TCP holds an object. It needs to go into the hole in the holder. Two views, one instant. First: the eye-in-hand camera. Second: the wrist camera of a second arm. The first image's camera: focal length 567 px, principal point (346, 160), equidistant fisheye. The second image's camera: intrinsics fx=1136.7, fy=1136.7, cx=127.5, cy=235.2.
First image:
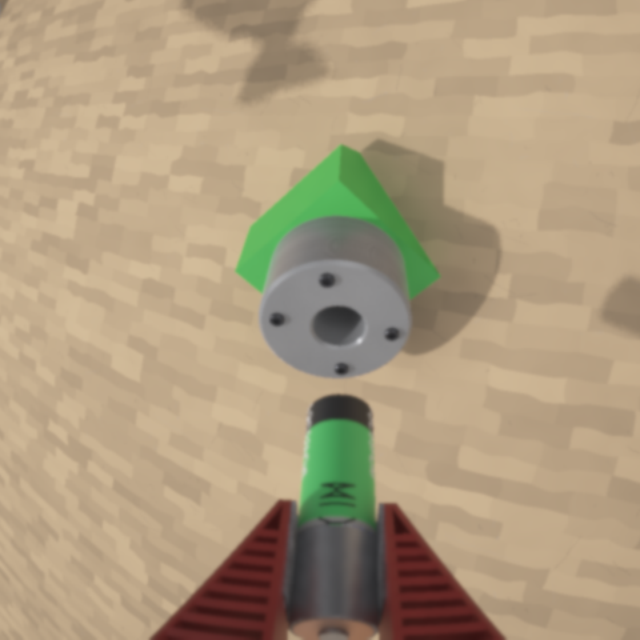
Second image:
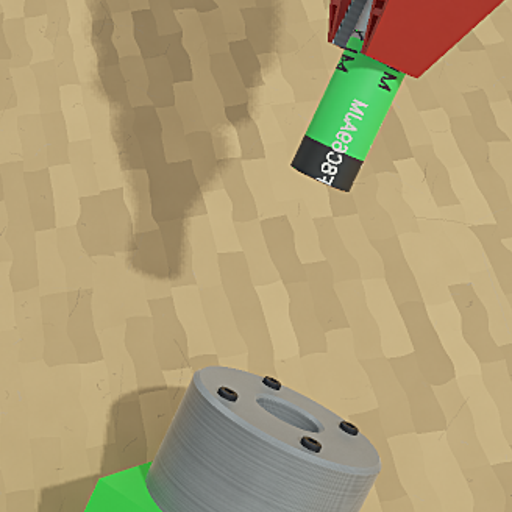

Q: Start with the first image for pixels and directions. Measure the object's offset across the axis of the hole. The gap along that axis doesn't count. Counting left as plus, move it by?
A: 2 mm
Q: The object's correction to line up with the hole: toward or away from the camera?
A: Away
